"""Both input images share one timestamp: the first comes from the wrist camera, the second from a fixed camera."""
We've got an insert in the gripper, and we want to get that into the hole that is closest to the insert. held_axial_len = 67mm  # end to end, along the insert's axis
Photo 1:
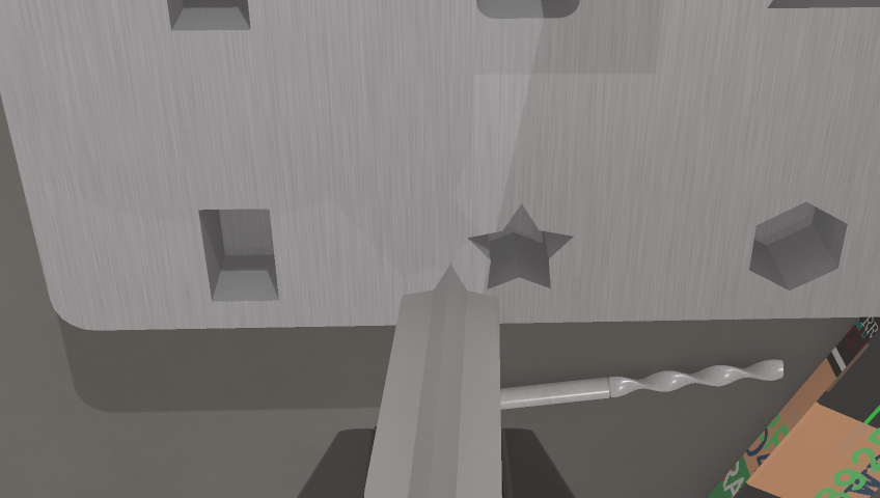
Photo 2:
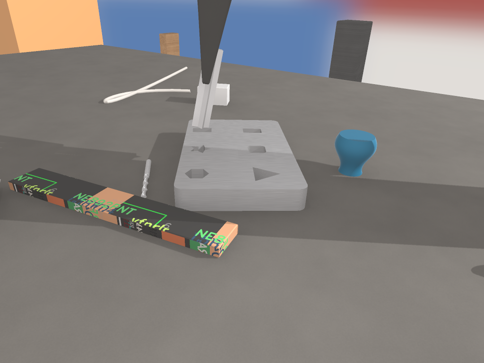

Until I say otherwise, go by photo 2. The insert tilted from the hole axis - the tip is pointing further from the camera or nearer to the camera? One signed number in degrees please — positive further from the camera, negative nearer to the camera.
-3
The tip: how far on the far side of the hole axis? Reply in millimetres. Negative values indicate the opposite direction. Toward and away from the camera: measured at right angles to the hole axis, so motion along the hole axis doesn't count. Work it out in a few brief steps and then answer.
Photo 2: tip at (199, 126), hole at (199, 148)
Photo 1: tip at (450, 309), hole at (520, 251)
Let g be the gap along the axis, d the offset away from photo 2's camera, and s the offset to the right in photo 2
s ≈ 0.1 mm
In photo 2 it looks 19.6 mm out along the axis: 0.92 g + 0.38 d = 19.6
In photo 1 it looks -12.4 mm across the axis (right is positive): -1.0 d + 0.09 s = -12.4
Solving: g = 16.2 mm, d = 12.4 mm
Answer: +12.4
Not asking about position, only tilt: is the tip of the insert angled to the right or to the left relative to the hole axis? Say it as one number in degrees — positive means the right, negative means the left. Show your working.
Tip at (199, 126)
30 mm back along its center line: (205, 93)
If it were straight, that would be at (198, 92)
The difference has a component of 6.9 px to the right
At about 1.18 px/mm, that's 6.9 / 1.18 = 5.8 mm
Its tail end leans asin(5.8 / 30) = 11° that way, so its tip points to the left
Answer: -11
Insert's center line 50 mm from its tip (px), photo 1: (435, 481)
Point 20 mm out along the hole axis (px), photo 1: (529, 319)
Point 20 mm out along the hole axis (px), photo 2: (199, 126)
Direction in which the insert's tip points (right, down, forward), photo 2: [-0.22, 0.89, 0.40]
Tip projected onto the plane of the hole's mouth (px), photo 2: (199, 143)
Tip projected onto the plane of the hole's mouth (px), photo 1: (448, 255)
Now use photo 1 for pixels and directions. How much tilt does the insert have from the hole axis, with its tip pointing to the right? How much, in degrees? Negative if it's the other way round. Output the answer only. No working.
+2
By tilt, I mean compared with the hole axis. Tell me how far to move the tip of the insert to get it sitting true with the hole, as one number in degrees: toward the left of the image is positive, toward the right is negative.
2°
